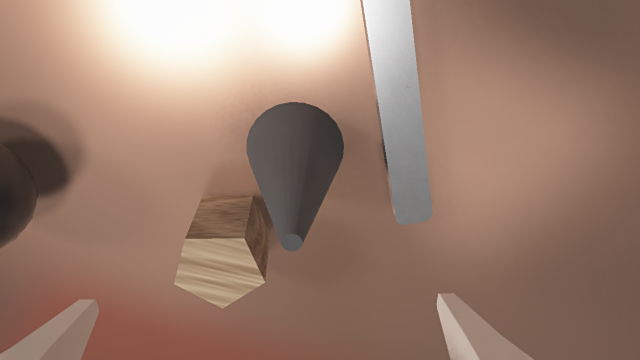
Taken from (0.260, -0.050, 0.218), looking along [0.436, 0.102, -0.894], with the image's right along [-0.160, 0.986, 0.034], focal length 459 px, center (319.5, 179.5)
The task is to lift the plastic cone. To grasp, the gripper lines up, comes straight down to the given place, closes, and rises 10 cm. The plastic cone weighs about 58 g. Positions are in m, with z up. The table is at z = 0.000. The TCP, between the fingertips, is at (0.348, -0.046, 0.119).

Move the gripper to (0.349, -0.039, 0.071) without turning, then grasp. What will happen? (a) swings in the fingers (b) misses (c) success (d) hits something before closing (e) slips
c

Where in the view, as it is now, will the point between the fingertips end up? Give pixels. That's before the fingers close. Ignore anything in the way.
(296, 218)

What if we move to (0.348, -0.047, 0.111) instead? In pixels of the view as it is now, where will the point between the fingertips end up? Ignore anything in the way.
(267, 281)
